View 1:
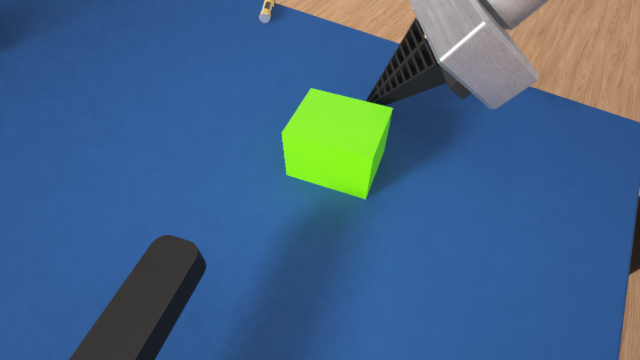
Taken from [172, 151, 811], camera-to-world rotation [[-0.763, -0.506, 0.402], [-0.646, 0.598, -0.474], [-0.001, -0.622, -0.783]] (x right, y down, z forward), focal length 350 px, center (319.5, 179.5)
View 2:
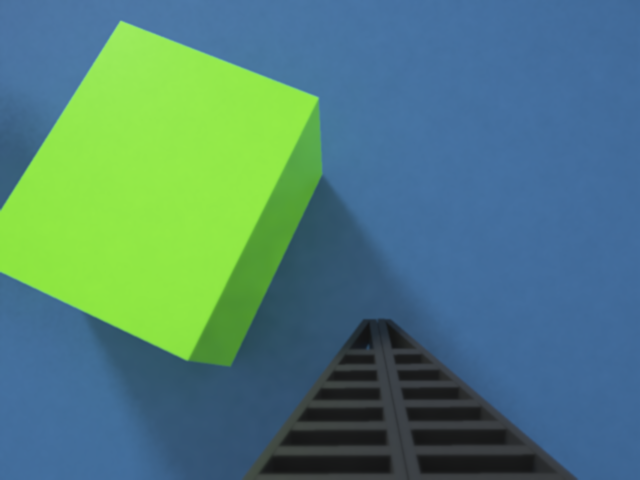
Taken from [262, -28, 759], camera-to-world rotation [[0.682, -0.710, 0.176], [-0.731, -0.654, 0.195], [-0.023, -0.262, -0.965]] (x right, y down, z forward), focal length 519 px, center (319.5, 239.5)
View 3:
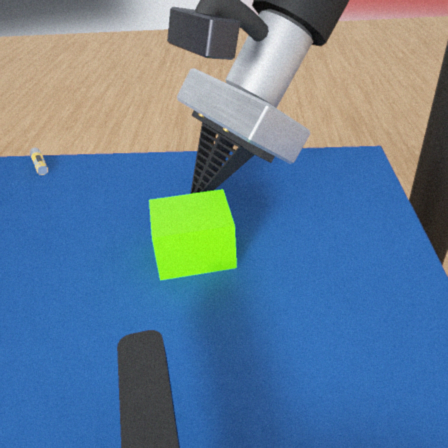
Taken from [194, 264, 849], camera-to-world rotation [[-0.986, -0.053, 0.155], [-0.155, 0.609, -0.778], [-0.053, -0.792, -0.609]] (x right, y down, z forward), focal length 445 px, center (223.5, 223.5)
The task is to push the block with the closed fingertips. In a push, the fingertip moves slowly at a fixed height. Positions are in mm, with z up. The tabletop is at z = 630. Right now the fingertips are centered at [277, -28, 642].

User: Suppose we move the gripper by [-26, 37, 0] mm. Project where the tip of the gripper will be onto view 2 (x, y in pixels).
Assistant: [180, 303]

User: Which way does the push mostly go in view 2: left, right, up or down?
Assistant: left

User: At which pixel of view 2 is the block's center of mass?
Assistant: [180, 207]

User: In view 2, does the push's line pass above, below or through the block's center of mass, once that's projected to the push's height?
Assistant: Below it

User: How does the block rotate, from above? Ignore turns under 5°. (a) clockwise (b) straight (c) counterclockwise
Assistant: a

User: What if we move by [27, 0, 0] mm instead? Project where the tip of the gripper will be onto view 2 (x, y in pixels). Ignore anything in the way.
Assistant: [452, 245]

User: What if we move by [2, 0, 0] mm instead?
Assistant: [382, 324]
